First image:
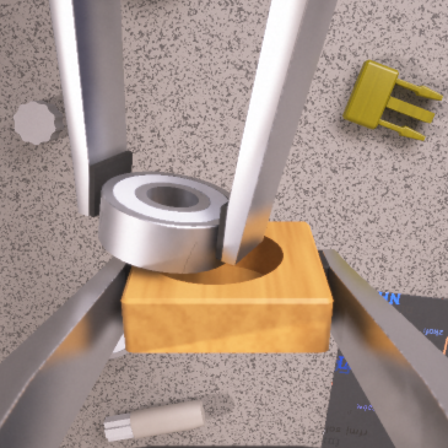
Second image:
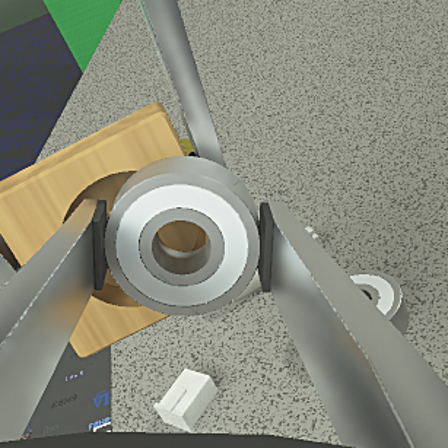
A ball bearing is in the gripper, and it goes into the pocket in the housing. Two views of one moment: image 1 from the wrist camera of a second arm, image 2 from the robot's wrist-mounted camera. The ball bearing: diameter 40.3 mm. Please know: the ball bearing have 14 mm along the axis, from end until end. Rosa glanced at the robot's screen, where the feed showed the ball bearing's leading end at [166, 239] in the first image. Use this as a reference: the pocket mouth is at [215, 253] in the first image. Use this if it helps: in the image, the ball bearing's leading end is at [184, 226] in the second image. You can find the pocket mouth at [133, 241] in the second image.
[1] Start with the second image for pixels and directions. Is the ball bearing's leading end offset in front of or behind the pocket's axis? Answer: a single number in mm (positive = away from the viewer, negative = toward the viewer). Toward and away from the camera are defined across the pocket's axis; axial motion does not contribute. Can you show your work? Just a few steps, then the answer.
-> The second image: leading end at [184, 226], pocket at [133, 241]
The first image: leading end at [166, 239], pocket at [215, 253]
Let g be the gap along the axis, d the offset away from the second image's camera, and s the offset to the right in the second image
s ≈ 14.5 mm
In the second image it looks -2.1 mm out along the axis: 0.36 g + 0.93 d - 0.09 s = -2.1
In the first image it looks 4.1 mm out along the axis: 0.91 g + 0.4 d + 0.11 s = 4.1
Solving: g = 3.8 mm, d = -2.3 mm
So: -2.3
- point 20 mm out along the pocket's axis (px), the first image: [214, 189]
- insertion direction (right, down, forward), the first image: [0.00, 0.90, 0.44]
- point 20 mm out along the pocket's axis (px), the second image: [137, 269]
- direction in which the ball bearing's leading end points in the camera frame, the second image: [0.07, -0.39, 0.92]
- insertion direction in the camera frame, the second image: [-0.09, -0.34, 0.93]
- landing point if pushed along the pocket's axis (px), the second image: [183, 222]
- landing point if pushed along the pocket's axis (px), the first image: [167, 251]
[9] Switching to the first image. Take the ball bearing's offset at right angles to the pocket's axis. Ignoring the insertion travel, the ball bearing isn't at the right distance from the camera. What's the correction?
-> Bring it closer to the camera.
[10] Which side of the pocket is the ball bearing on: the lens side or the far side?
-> the far side
